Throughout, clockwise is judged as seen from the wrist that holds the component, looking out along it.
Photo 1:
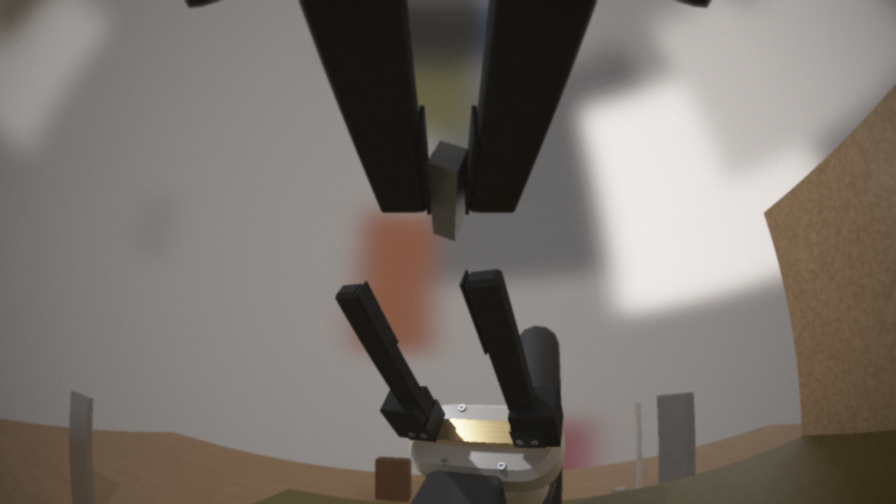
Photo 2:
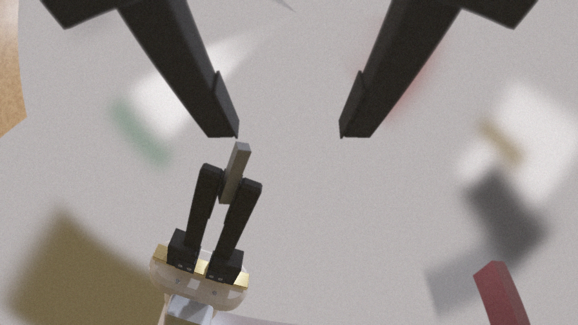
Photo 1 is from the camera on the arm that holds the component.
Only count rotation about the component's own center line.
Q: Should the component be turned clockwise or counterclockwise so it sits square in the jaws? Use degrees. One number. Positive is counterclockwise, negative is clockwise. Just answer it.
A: 22
